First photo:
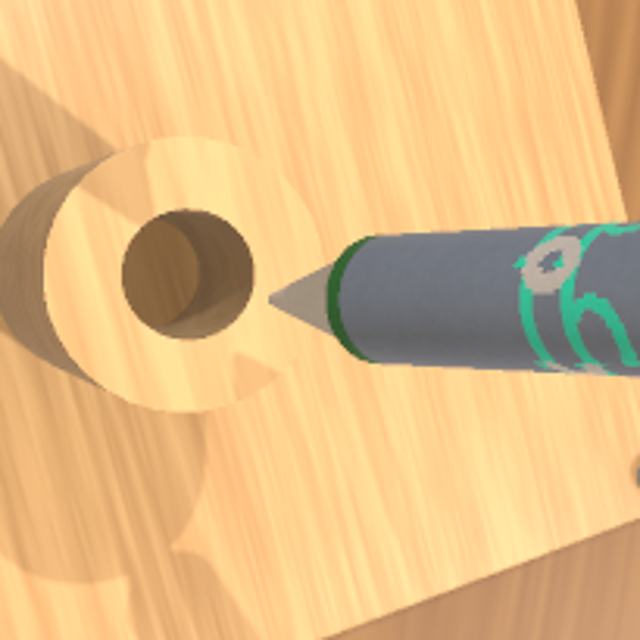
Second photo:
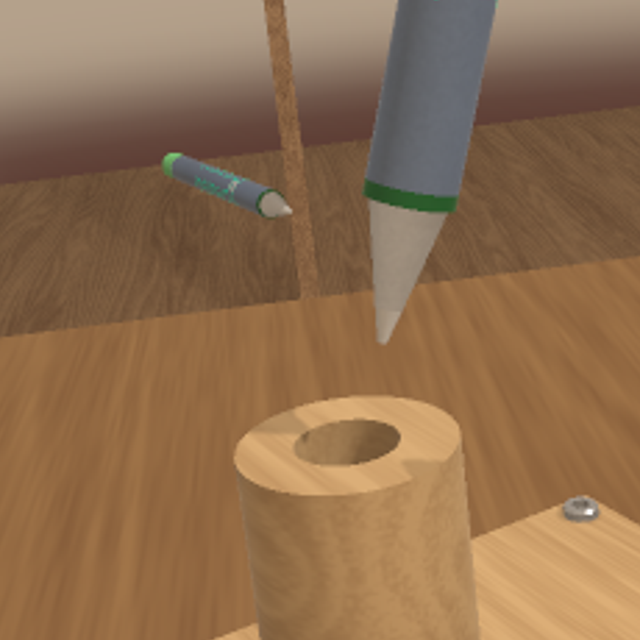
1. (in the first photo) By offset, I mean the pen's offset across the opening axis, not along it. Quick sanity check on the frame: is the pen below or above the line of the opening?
Below

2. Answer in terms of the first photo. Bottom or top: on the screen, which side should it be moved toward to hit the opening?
top

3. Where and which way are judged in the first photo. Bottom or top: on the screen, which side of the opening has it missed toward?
bottom

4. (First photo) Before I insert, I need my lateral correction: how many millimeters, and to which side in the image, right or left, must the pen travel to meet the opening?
4.9 mm, left

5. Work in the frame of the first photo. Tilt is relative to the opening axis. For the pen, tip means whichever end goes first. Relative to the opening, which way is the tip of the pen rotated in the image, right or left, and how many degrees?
Left, 17 degrees

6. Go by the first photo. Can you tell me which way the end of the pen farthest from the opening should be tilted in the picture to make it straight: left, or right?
Left
